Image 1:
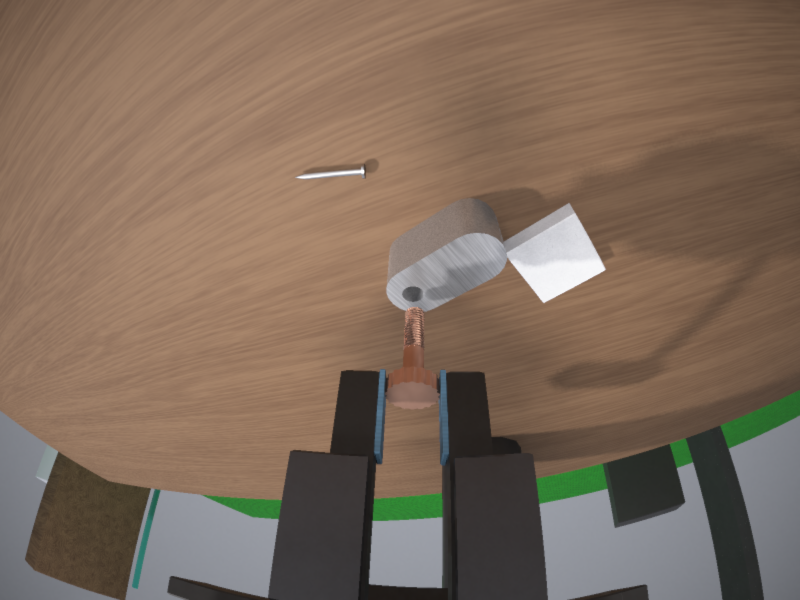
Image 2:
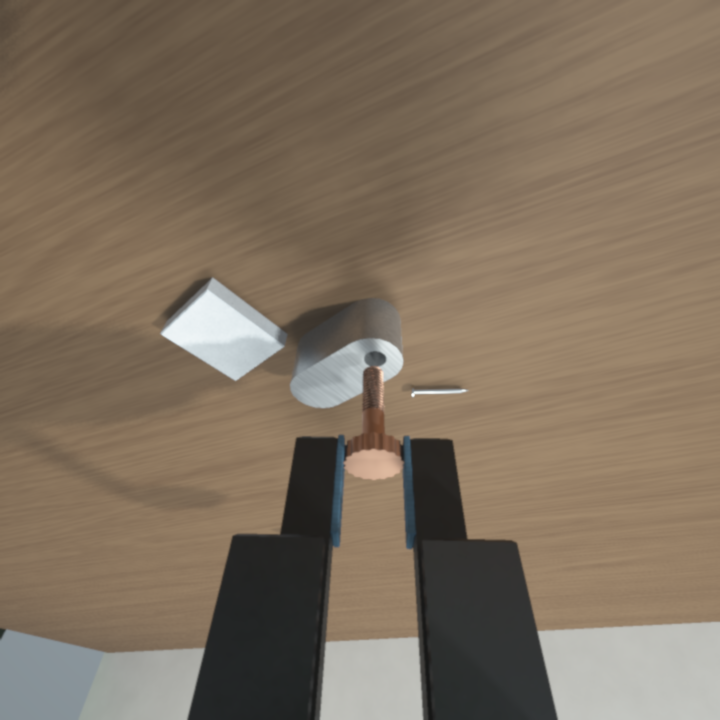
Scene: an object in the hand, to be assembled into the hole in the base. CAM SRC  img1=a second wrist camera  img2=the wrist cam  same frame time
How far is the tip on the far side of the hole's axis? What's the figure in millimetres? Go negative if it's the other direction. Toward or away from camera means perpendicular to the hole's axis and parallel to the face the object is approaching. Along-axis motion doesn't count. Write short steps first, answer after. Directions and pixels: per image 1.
Image 1: tip at (414, 312), hole at (413, 294)
Image 2: tip at (372, 372), hole at (375, 359)
Let g be the gap along the axis, d the offset away from image 1's camera, and s the offset to the right in image 1
s ≈ 0.9 mm
In image 1 it looks 7.7 mm out along the axis: 0.7 g + 0.71 d = 7.7
In image 2 it looks 5.1 mm out along the axis: 0.71 g - 0.7 d = 5.1
Solving: g = 9.1 mm, d = 1.9 mm
Final answer: 1.9
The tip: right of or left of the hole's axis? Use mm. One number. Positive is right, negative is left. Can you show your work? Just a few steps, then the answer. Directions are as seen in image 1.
Tip at (414, 312), hole at (413, 294)
Gap along the axis ≈ 9.0 mm
Pushed straight in, it lands at (415, 297)
Its miss has a component of 2.1 px right
Scale that way ≈ 2.34 px/mm
Offset = 2.1 / 2.34 = 0.9 mm
Final answer: 0.9
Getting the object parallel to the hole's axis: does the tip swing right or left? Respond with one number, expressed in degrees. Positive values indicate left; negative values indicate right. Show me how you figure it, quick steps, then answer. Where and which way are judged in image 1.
Tip at (414, 312)
30 mm back along its center line: (413, 373)
If it were straight, that would be at (414, 374)
The difference has a component of 1.4 px left
At about 2.77 px/mm, that's 1.4 / 2.77 = 0.5 mm
Its tail end leans asin(0.5 / 30) = 1° that way, so its tip points right
Final answer: 1
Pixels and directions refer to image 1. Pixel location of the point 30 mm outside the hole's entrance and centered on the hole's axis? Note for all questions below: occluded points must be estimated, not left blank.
(412, 351)
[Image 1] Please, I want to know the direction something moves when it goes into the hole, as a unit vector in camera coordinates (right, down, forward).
[0.03, -0.71, 0.70]
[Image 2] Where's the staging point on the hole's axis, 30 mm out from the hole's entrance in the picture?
(374, 420)
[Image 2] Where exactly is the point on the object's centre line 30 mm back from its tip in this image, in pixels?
(373, 439)
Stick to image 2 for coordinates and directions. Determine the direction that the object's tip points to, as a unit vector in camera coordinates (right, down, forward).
[0.01, -0.72, 0.69]
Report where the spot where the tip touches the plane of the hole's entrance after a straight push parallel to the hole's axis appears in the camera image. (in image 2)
(373, 355)
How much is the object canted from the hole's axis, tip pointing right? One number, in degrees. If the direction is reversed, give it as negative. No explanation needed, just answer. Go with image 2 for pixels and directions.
-1
